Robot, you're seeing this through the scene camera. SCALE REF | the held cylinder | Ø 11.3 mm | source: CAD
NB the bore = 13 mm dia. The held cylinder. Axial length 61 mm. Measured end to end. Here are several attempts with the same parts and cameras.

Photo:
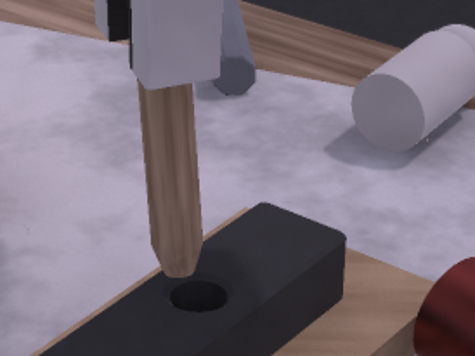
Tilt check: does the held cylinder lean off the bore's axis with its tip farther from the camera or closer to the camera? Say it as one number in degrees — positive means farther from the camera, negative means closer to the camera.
-10
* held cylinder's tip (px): (179, 272)
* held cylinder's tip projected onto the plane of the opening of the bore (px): (179, 299)
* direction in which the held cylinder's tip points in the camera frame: [0.06, 0.89, 0.45]

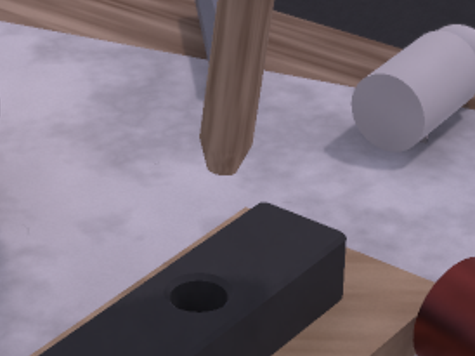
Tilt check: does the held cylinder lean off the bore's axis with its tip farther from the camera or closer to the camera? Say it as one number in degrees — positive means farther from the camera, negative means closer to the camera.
-2
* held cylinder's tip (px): (222, 168)
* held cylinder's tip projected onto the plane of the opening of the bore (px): (221, 287)
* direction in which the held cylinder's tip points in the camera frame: [-0.12, 0.81, 0.57]

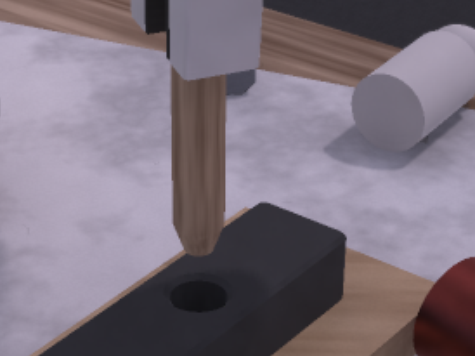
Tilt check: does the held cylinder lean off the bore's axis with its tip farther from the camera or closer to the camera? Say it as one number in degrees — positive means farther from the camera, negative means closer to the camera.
0
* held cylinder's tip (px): (198, 248)
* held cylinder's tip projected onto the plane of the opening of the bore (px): (198, 292)
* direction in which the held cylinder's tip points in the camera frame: [0.00, 0.80, 0.60]
